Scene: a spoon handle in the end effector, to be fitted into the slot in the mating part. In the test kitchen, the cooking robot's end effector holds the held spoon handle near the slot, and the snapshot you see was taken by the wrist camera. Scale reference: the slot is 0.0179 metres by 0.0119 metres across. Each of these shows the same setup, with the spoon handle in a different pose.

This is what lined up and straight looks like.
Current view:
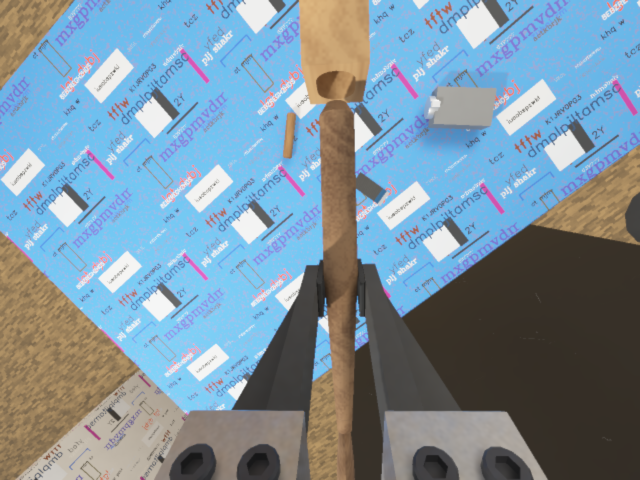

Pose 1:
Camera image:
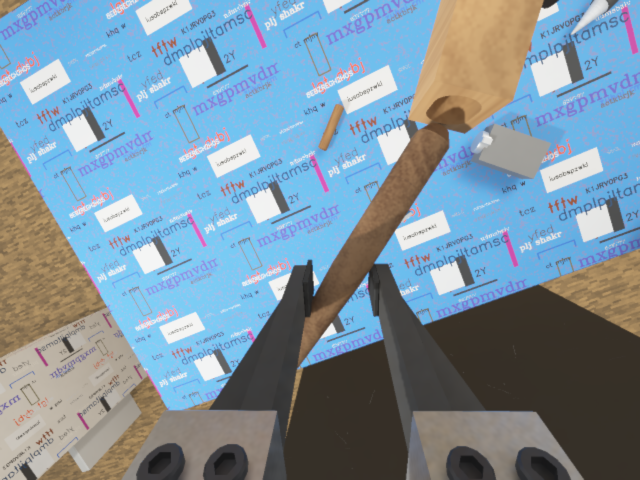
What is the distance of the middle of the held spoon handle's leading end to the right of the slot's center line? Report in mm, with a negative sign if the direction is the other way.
-2.4
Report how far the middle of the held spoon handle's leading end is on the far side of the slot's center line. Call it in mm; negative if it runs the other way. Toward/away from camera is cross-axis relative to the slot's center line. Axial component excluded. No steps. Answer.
8.8
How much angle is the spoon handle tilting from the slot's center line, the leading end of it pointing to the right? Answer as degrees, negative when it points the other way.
17
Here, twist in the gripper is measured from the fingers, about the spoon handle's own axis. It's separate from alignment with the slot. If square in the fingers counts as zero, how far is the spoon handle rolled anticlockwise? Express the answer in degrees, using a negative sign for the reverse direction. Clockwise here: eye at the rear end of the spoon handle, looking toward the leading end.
0
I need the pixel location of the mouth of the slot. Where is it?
(451, 111)

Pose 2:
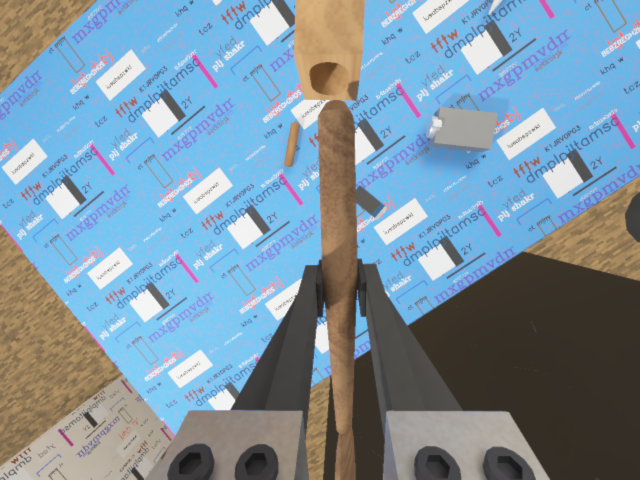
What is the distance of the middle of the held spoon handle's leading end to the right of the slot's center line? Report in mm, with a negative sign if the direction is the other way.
2.5
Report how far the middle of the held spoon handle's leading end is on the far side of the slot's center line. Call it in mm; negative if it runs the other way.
0.6
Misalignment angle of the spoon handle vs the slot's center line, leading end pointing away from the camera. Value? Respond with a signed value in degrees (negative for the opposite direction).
-3
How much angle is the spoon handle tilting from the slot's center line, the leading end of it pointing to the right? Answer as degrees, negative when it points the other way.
-4
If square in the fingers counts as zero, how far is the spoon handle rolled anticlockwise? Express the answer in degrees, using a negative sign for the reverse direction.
8
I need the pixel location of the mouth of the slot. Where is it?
(329, 80)

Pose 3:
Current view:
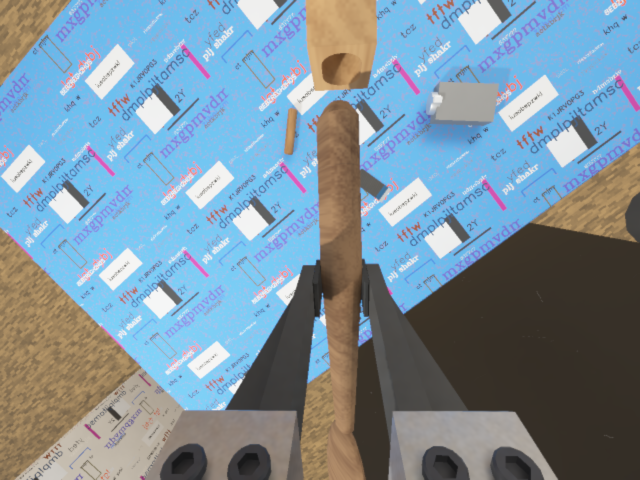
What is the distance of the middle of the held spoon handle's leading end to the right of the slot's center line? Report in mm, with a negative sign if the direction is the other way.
-1.8
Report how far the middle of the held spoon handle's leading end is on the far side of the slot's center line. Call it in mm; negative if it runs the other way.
0.9
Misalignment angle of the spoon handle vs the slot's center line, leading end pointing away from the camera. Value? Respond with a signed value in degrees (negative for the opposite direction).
0
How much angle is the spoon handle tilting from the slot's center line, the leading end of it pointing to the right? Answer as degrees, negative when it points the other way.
0
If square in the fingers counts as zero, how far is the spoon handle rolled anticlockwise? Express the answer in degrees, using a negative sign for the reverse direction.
-27
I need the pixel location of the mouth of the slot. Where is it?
(341, 70)

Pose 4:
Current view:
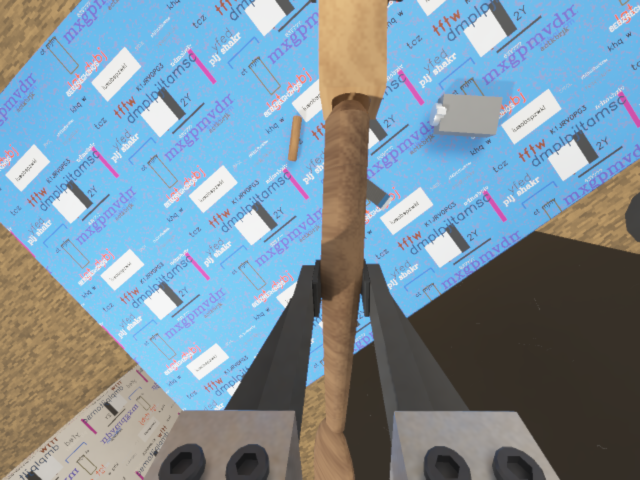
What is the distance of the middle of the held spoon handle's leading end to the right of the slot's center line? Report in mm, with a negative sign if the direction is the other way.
-1.1
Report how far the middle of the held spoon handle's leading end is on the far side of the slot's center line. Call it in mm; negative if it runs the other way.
-1.8
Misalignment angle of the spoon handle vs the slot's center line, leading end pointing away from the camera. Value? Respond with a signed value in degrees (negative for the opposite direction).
0
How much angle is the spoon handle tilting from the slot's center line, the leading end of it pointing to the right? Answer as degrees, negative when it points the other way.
2
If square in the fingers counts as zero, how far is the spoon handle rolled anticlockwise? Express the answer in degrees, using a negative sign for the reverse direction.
-30
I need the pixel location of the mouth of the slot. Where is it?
(350, 105)

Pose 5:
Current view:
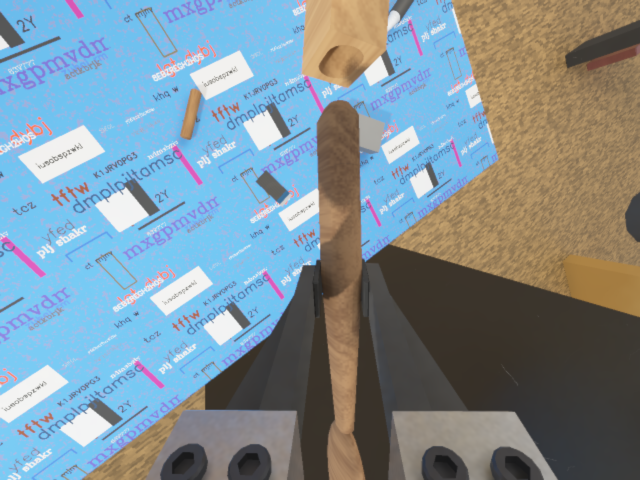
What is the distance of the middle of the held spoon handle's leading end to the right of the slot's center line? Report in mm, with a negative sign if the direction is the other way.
-0.3
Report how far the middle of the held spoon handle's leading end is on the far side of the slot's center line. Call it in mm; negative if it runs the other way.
-4.2
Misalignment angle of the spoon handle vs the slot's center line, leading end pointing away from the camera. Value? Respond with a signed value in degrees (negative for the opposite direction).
-3
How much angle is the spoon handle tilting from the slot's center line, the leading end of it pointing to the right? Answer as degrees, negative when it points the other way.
-5
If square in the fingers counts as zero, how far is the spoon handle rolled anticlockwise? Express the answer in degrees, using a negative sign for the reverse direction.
-26
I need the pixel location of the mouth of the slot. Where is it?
(340, 63)

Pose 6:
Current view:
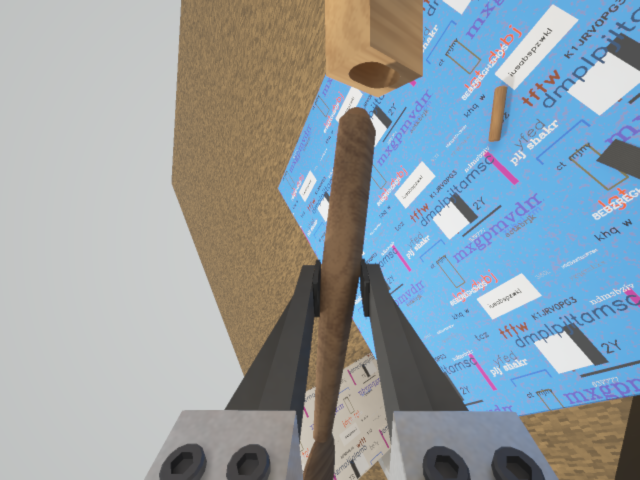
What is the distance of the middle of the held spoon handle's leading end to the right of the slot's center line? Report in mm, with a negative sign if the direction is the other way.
-5.1
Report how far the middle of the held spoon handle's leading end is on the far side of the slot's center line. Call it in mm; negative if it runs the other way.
4.2
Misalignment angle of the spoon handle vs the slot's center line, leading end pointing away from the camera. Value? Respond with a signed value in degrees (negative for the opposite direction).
7
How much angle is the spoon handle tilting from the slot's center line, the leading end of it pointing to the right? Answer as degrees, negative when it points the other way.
7
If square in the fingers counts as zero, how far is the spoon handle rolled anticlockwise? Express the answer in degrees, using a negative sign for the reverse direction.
20
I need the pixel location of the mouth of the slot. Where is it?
(374, 76)

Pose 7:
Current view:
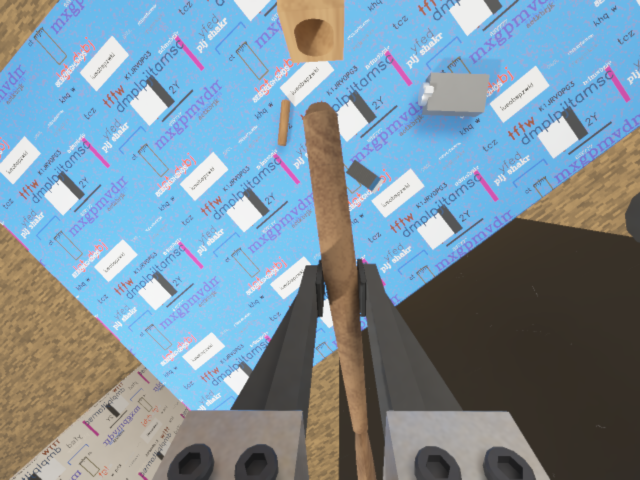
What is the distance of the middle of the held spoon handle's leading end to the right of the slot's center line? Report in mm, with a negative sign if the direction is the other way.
0.8
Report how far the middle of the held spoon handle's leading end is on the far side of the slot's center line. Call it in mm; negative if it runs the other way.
-1.7
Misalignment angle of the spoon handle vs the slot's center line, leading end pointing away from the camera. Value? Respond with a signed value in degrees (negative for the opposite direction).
1
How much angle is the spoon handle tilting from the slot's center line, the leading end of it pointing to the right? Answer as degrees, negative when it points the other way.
-6
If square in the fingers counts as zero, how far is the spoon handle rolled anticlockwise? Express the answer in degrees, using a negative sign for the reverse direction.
0
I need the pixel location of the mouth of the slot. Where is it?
(314, 39)
